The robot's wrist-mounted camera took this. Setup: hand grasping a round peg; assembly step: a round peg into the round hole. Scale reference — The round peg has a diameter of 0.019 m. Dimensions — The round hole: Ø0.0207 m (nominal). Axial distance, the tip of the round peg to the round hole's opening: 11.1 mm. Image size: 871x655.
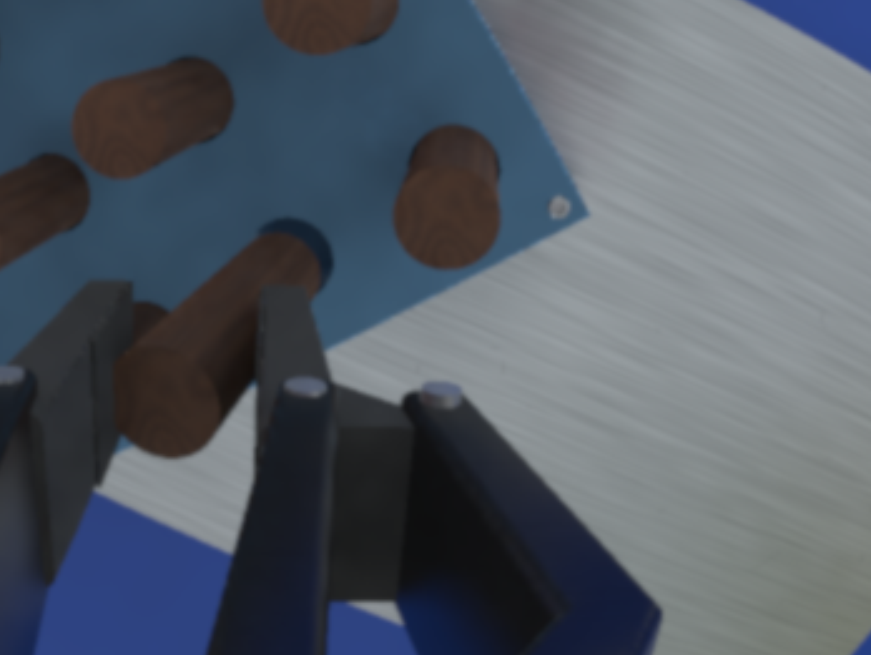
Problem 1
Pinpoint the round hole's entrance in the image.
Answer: (290, 260)
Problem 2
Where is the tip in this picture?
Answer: (278, 274)
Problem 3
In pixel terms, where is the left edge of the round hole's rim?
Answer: (247, 257)
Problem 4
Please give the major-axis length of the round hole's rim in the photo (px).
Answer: 88 px
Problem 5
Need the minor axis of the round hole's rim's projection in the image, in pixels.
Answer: 82 px
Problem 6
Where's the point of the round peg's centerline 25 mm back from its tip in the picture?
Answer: (246, 309)
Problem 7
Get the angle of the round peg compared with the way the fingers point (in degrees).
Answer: 15.4 degrees
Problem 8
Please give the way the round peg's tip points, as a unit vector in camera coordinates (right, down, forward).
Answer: [0.25, -0.30, 0.92]
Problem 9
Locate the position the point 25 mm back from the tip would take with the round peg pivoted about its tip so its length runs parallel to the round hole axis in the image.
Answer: (251, 312)
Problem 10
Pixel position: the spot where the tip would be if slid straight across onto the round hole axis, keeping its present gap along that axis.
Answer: (279, 274)
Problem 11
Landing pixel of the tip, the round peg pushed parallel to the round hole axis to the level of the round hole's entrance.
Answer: (289, 259)
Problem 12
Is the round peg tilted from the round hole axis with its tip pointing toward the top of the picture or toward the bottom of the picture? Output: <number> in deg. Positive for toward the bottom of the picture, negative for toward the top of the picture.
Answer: 1.2
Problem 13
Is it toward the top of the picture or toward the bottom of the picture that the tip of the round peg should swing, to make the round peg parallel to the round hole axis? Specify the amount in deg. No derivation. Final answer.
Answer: Up, 1.2 degrees
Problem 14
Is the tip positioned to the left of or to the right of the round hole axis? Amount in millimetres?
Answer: Left, 0.2 mm
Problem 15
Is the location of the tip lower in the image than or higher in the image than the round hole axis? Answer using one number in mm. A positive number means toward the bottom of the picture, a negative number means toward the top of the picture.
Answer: -0.1
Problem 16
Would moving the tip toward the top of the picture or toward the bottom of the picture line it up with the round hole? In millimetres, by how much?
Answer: Down, 0.1 mm
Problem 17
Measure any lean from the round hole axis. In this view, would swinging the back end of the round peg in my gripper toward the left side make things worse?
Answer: Yes
